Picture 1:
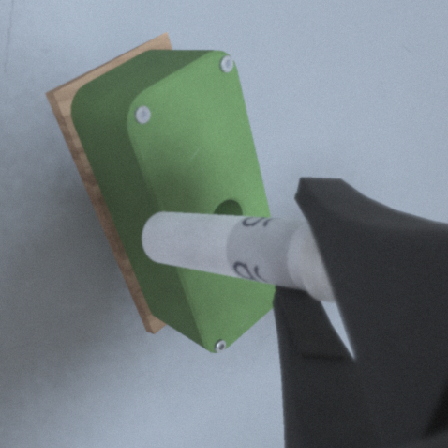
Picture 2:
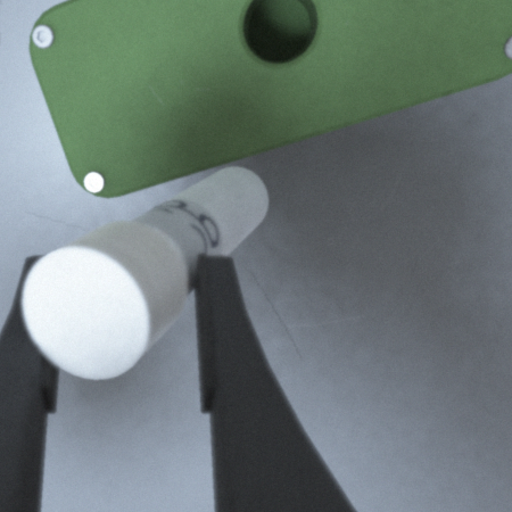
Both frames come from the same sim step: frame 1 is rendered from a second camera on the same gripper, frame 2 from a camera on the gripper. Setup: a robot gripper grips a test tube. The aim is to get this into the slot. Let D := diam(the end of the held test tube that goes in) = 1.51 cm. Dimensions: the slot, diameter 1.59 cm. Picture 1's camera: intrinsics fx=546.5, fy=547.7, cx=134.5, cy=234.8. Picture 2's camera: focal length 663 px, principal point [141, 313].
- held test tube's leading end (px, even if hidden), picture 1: [161, 237]
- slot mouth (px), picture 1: [228, 222]
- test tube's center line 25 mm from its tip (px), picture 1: [217, 244]
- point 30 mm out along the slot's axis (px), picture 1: [297, 247]
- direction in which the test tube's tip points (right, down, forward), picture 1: [-0.54, -0.07, 0.84]
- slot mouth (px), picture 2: [280, 24]
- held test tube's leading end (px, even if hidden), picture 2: [236, 199]
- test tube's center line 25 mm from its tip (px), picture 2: [201, 225]
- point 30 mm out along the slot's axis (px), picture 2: [281, 18]
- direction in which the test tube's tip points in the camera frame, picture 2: [0.39, -0.35, 0.85]
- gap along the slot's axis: 9.2 mm
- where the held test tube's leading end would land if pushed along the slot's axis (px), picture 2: [238, 191]
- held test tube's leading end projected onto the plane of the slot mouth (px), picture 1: [143, 229]
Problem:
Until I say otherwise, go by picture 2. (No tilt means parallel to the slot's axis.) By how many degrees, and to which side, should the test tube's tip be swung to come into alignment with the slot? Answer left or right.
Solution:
12 degrees, left
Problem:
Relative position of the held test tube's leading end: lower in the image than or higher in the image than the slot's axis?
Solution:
lower
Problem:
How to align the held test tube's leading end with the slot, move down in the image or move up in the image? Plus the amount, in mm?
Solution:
36.4 mm up
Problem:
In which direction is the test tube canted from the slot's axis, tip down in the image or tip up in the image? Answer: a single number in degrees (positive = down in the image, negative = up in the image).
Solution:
0
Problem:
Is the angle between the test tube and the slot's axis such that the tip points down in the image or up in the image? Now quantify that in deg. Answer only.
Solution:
0 degrees
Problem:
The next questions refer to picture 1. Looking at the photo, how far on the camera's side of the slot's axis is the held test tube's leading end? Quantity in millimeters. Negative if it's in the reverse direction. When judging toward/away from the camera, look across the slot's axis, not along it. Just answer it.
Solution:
35.0
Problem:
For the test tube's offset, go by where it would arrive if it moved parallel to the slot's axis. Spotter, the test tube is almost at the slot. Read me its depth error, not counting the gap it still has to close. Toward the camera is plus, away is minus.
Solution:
+35.0 mm
